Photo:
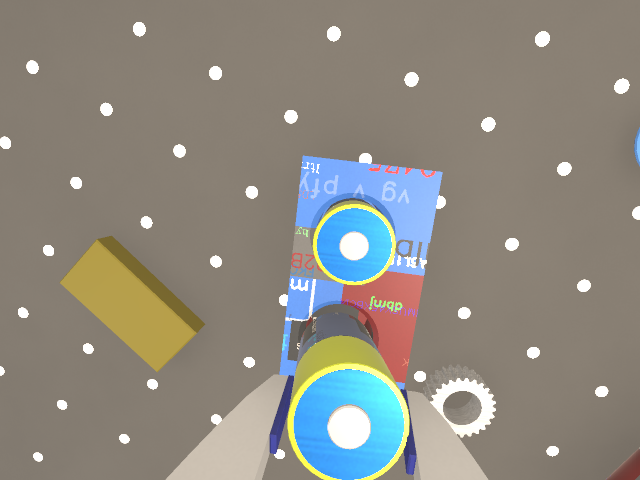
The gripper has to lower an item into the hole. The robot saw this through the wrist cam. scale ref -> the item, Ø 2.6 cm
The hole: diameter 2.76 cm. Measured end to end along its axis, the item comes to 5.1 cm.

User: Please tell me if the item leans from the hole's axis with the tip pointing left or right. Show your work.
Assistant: Tip at (336, 348)
50 mm back along its center line: (348, 424)
If it were straight, that would be at (330, 460)
The difference has a component of 16.6 px right
At about 4.74 px/mm, that's 16.6 / 4.74 = 3.5 mm
Its back end leans asin(3.5 / 50) = 4° that way, so its tip points left
=> Left
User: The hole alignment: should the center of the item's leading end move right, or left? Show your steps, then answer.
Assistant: Tip at (336, 348), hole at (338, 339)
Gap along the axis ≈ 11.0 mm
Pushed straight in, it lands at (336, 334)
Its miss has a component of 1.7 px left
Scale that way ≈ 2.56 px/mm
Offset = 1.7 / 2.56 = 0.7 mm
=> Right
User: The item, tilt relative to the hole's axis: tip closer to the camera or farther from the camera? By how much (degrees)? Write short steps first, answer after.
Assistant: If it were straight, the item would be seen about 27° from end-on
It's seen about 18° from end-on
Its back end leans 27 - 18 = 9° closer to the camera, so its tip points farther from the camera
=> 9 deg farther
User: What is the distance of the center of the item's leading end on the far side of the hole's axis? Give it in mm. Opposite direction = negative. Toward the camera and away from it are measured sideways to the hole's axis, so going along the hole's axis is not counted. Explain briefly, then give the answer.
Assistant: Tip at (336, 348), hole at (338, 339)
Gap along the axis ≈ 11.0 mm
Pushed straight in, it lands at (336, 334)
Its miss has a component of 4.5 px closer to the camera
Scale that way ≈ 2.4 px/mm
Offset = 4.5 / 2.4 = 1.9 mm
=> -1.9
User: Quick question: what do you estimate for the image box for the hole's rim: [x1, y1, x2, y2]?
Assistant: [303, 305, 373, 371]
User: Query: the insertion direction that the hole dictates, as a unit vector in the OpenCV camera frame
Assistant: [0.07, -0.17, 0.98]
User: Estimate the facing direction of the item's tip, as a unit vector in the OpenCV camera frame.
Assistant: [-0.01, 0.00, 1.00]
